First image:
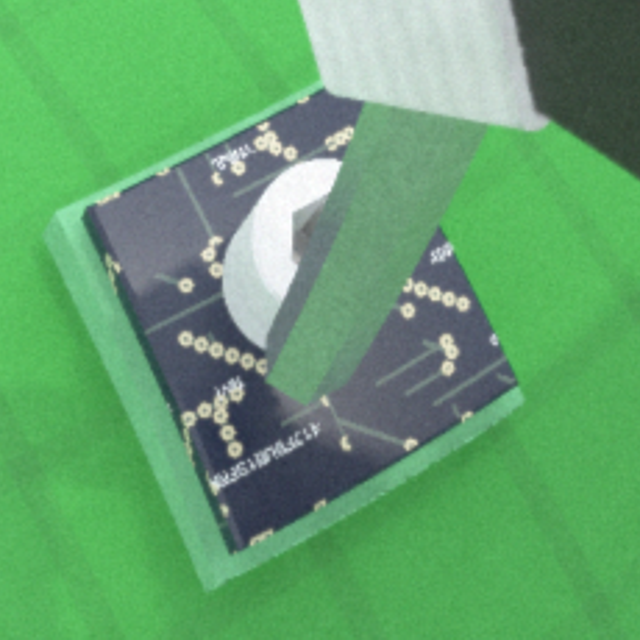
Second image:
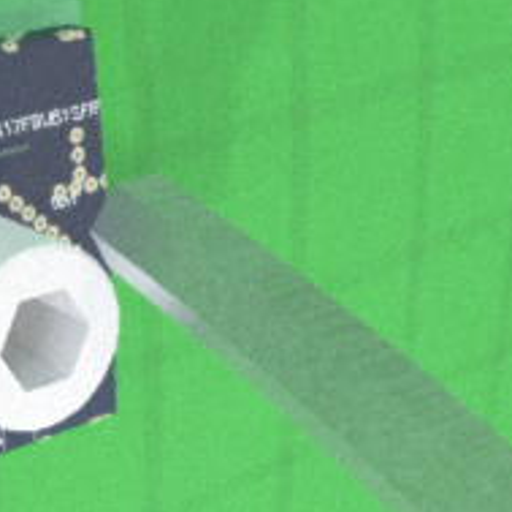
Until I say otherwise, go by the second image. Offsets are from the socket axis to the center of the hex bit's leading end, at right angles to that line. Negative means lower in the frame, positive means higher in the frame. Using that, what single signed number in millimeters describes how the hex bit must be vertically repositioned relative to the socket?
-12 mm
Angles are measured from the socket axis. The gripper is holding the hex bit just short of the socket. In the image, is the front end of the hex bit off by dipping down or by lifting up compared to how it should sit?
up
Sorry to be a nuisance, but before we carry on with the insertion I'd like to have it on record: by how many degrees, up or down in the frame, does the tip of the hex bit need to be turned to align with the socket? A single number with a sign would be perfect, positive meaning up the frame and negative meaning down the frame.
-11°
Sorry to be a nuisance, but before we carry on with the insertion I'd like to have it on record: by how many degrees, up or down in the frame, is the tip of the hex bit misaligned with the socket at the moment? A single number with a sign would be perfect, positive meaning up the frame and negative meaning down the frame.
+11°
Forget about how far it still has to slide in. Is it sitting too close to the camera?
No
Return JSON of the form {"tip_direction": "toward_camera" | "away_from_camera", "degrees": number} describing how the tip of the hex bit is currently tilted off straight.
{"tip_direction": "toward_camera", "degrees": 5}
